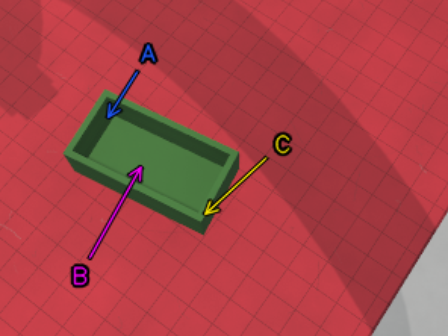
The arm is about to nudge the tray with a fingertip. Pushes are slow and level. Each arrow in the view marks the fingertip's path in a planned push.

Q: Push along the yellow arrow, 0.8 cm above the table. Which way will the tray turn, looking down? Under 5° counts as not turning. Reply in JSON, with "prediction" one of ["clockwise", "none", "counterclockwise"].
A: {"prediction": "clockwise"}
